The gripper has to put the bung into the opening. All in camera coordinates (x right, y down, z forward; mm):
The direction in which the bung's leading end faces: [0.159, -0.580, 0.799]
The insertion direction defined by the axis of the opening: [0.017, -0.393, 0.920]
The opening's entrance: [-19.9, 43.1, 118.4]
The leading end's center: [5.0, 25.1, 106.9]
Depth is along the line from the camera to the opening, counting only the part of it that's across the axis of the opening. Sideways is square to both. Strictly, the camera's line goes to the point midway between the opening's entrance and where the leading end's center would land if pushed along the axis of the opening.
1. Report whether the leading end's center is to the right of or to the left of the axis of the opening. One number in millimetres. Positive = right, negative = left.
22.3

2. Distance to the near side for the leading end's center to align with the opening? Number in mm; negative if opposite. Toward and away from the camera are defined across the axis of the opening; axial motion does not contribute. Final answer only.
-23.9

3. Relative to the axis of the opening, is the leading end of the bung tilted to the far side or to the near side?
near side

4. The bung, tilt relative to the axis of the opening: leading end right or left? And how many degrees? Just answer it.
7° right
